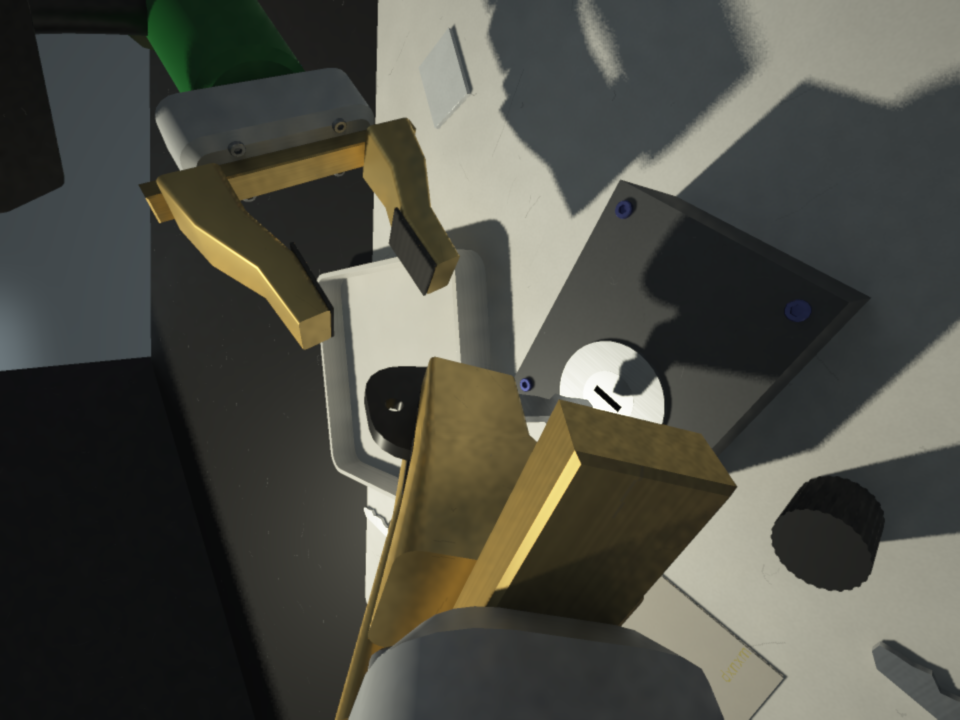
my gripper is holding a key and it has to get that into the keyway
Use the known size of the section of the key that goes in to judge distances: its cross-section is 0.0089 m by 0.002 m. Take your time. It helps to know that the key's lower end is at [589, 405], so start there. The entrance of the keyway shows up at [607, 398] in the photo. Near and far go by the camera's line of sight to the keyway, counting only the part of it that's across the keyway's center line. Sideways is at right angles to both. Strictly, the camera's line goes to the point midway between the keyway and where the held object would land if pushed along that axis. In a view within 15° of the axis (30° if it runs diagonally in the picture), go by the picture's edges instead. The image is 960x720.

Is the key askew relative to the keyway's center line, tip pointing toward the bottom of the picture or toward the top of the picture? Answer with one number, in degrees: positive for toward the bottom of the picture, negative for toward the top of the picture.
14
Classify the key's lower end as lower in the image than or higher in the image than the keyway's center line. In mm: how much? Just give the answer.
lower, 0.2 mm
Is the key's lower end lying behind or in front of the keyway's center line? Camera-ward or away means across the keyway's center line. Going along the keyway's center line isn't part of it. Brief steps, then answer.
Tip at [589, 405], keyway at [607, 398]
Gap along the axis ≈ 5.8 mm
Pushed straight in, it lands at [601, 401]
Its miss has a component of 6.8 px away from the viewer
Scale that way ≈ 3.19 px/mm
Offset = 6.8 / 3.19 = 2.1 mm
Final answer: behind
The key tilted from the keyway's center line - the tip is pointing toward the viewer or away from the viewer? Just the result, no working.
toward
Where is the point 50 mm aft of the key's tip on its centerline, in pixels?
[402, 409]
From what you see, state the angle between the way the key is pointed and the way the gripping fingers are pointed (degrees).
72°
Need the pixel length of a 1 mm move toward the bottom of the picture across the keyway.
3.8
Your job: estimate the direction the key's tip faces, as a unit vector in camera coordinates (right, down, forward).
[0.92, 0.03, 0.40]
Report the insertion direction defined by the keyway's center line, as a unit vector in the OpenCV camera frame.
[0.73, -0.11, 0.68]
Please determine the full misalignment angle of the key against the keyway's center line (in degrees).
21°
